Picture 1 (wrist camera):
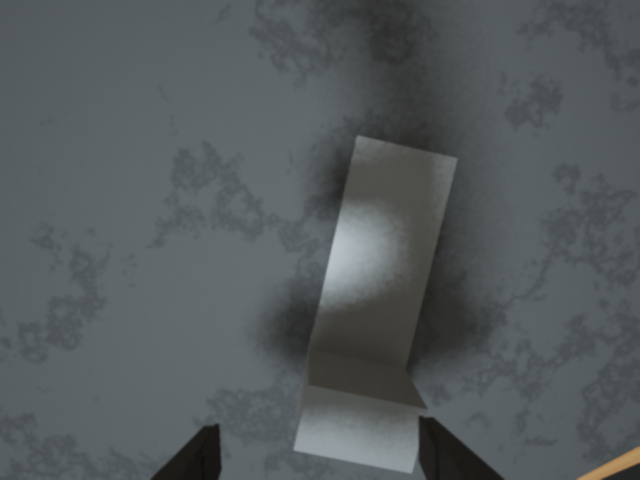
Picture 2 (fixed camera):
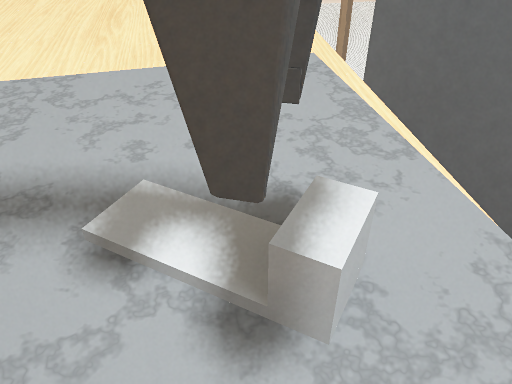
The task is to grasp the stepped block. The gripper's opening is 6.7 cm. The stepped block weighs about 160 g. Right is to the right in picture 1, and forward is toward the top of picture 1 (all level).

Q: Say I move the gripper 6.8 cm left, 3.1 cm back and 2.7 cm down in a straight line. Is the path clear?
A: Yes.
